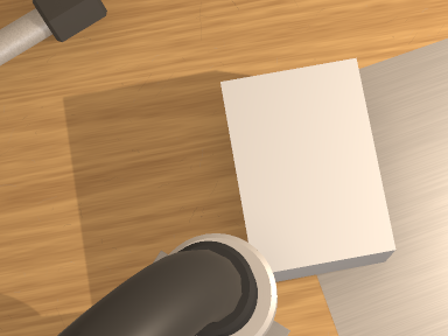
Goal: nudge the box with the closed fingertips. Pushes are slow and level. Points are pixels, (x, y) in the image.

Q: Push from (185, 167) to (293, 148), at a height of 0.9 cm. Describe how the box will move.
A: It slides, and turns clockwise by about 30° (seen from above).
